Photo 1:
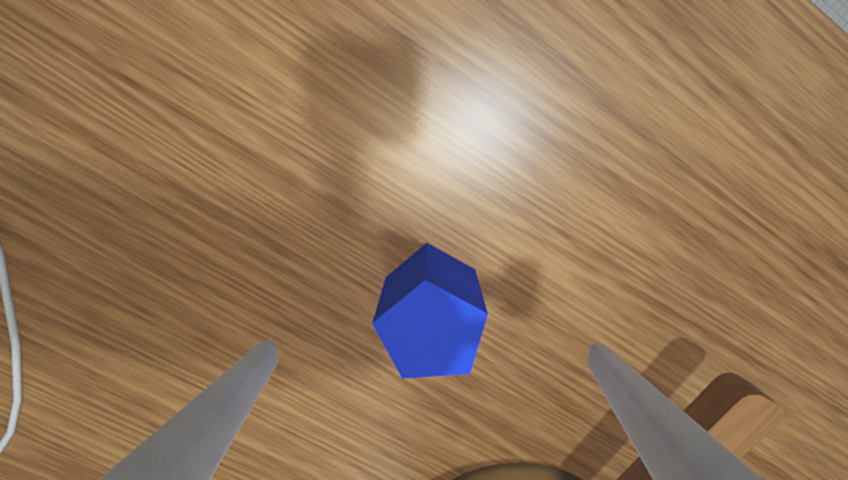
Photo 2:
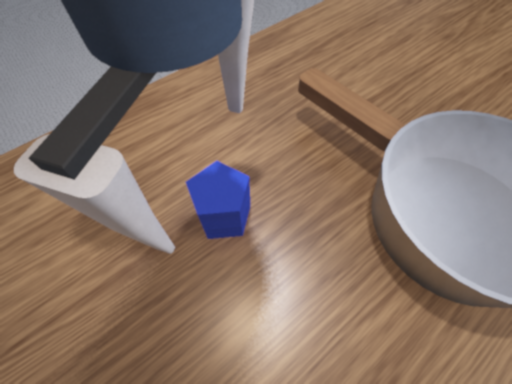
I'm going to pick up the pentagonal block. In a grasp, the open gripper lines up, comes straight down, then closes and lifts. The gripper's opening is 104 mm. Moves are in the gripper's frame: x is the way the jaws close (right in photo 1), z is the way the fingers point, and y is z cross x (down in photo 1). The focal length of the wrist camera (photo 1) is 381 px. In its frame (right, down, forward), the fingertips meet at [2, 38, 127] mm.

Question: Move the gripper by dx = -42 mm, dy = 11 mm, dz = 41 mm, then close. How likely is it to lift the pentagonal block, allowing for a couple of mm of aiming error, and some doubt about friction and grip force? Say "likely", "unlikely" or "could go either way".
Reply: unlikely

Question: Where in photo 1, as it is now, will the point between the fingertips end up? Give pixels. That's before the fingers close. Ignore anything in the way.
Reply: [338, 320]
